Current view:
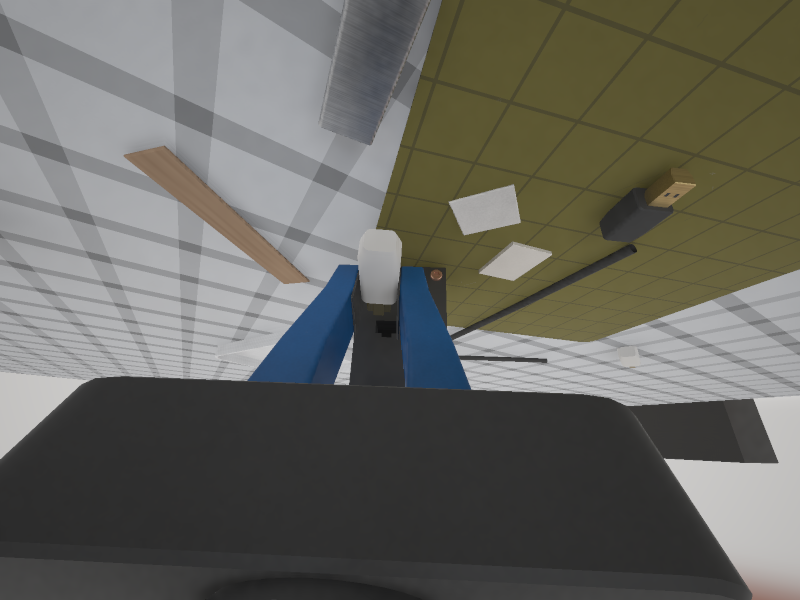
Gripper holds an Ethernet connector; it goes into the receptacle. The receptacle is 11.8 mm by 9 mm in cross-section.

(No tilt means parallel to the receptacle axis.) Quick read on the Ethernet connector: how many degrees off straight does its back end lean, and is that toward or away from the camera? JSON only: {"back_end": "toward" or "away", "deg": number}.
{"back_end": "away", "deg": 3}

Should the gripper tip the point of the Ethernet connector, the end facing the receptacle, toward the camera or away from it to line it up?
Away from it

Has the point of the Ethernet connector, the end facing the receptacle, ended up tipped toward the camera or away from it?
Toward the camera

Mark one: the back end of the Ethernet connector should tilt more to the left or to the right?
left

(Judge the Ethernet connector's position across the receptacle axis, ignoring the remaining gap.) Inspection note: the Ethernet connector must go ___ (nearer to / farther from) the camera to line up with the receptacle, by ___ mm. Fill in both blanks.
Nearer to, 8.3 mm

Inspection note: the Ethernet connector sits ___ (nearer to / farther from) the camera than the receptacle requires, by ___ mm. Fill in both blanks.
Farther from, 8.3 mm

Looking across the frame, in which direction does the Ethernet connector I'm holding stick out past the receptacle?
To the left.

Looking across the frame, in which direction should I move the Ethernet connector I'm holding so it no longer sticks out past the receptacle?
To the right.
